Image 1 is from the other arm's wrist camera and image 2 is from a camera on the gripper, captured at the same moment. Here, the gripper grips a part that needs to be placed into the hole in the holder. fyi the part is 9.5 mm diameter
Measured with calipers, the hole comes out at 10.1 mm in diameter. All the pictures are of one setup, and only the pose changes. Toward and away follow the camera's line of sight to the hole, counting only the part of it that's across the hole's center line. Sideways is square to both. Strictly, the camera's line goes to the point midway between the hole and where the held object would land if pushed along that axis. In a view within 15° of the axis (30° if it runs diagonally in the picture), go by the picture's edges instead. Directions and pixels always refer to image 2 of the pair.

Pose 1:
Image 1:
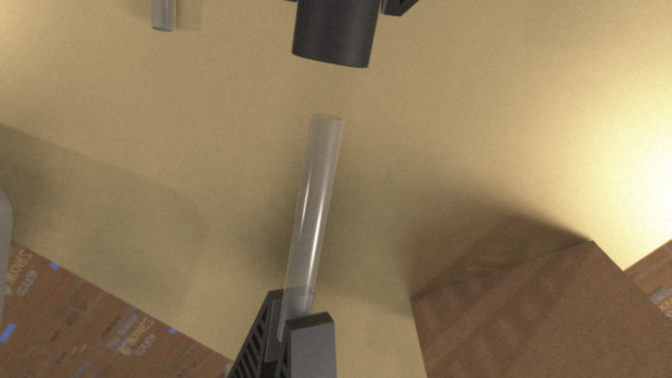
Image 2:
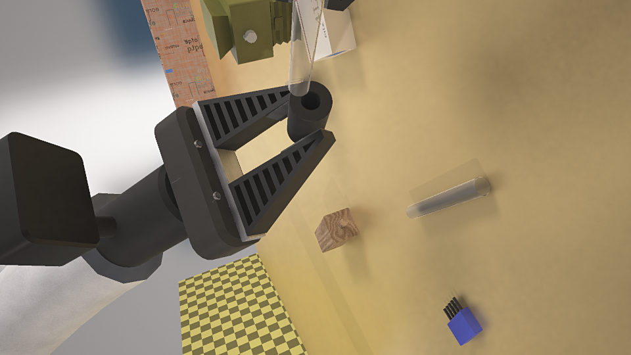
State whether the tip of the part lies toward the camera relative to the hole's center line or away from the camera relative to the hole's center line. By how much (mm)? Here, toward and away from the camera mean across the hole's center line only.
toward, 1.5 mm
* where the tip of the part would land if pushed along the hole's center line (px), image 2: (297, 101)

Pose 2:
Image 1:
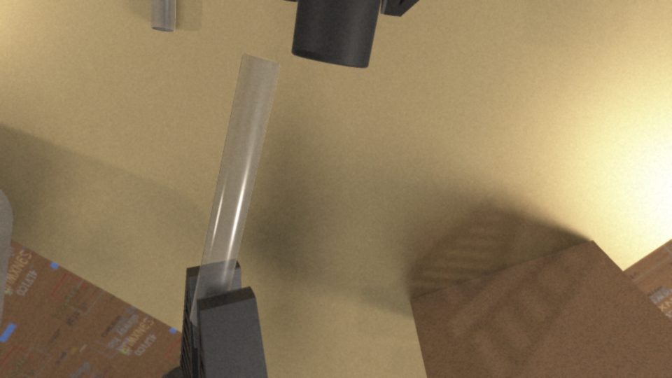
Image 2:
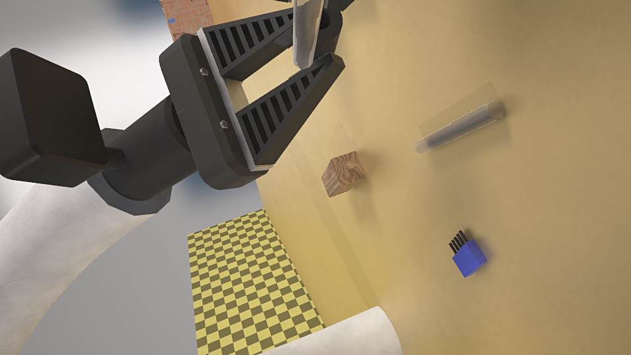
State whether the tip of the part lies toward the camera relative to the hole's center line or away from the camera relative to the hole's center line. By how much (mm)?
toward, 21.7 mm
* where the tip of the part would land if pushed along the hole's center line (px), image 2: (302, 60)

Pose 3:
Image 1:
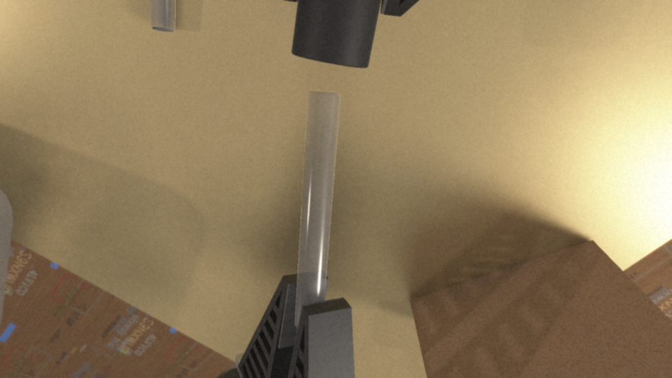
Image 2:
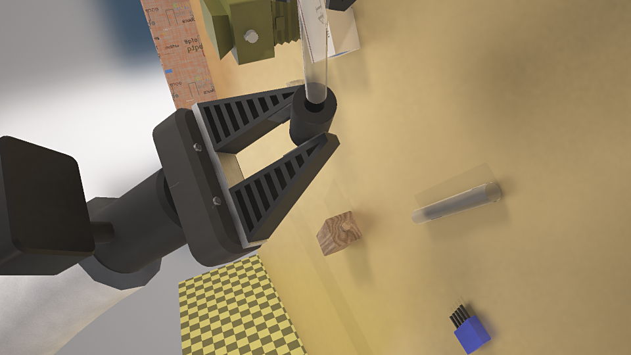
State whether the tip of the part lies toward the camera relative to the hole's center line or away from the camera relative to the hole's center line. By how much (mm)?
0.0 mm
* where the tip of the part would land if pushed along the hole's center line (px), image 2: (314, 103)

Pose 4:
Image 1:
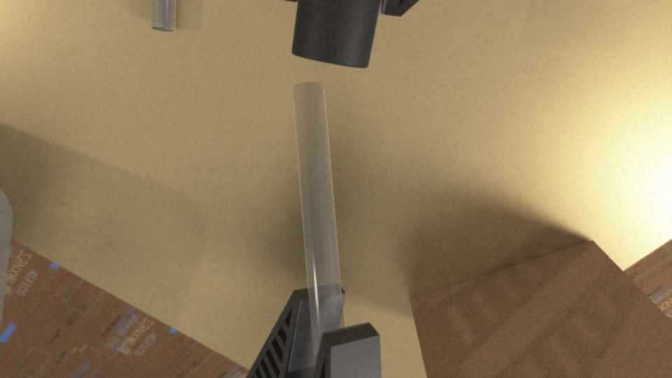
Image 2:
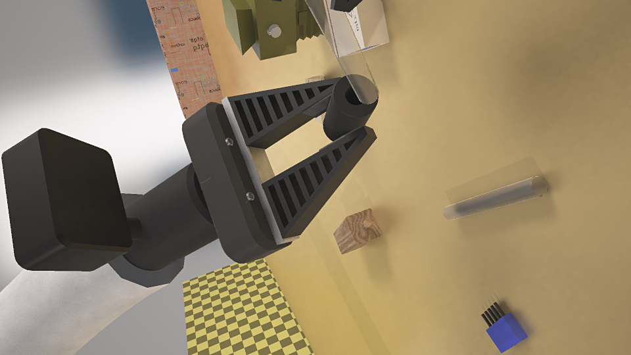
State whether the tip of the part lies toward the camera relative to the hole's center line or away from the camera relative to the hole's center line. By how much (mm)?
toward, 1.7 mm
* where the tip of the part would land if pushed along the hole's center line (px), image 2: (364, 103)
